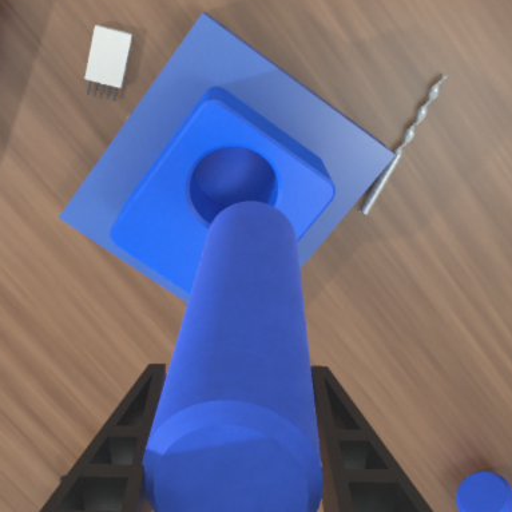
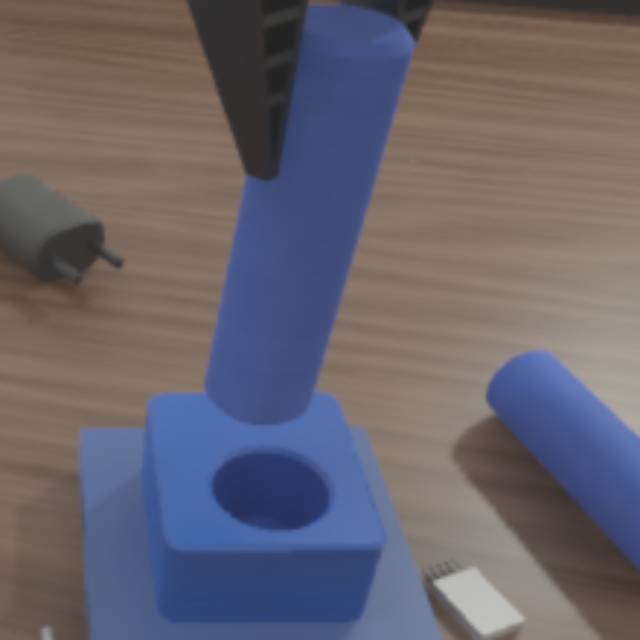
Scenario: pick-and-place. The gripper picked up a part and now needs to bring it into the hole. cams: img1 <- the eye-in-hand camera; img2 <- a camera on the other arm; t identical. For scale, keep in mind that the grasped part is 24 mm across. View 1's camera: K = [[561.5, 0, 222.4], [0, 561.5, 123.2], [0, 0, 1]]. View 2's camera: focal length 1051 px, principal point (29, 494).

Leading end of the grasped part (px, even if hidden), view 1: (252, 241)
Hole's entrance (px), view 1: (233, 190)
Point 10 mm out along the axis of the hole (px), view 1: (233, 202)
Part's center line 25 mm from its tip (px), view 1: (248, 285)
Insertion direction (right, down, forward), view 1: [0.03, -0.22, 0.97]
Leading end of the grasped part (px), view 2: (255, 397)
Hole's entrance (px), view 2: (270, 486)
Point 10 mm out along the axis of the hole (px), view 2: (276, 455)
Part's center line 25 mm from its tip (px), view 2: (279, 302)
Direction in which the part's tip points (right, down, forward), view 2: [-0.05, 0.74, 0.67]
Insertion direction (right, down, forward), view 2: [0.01, 0.73, 0.68]
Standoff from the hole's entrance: 26.3 mm
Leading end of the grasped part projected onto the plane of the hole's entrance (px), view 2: (241, 484)
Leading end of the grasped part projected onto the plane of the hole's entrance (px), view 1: (250, 205)
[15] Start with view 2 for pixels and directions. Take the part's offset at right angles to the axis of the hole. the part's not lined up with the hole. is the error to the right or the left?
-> to the left
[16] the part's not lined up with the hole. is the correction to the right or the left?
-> to the right
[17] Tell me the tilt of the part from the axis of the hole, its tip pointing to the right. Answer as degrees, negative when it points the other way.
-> -3
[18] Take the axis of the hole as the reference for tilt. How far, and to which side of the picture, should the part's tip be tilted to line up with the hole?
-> 3° to the right
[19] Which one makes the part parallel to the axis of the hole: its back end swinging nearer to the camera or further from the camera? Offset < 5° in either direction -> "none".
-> none
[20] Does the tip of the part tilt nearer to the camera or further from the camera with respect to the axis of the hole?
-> Nearer
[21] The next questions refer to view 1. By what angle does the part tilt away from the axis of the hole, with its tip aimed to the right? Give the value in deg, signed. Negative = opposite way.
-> 3
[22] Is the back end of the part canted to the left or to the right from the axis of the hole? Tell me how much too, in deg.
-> Left, 3°
